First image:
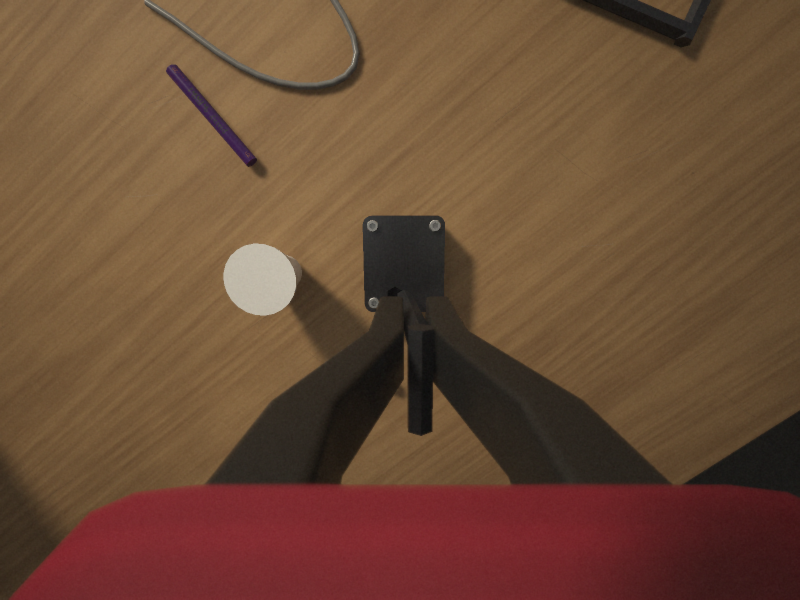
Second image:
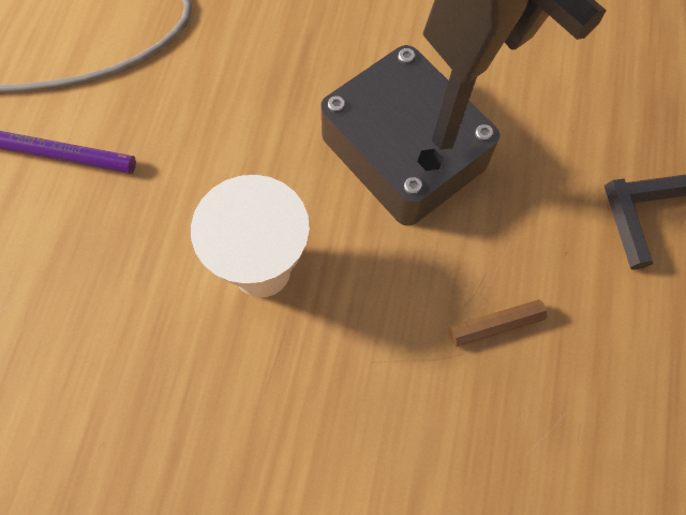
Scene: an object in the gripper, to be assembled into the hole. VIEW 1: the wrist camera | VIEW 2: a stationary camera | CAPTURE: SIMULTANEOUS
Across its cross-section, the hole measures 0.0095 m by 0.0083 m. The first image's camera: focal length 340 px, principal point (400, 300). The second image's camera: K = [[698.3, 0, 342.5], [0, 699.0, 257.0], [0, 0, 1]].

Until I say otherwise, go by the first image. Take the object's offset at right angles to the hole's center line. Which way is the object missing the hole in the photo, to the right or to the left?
It's missing it to the right.
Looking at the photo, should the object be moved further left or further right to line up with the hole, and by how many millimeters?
Further left, 5.0 mm
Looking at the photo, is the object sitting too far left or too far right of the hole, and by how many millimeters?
Too far right, 5.0 mm
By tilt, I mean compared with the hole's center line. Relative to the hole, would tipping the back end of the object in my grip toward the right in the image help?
No
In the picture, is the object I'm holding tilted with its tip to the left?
Yes
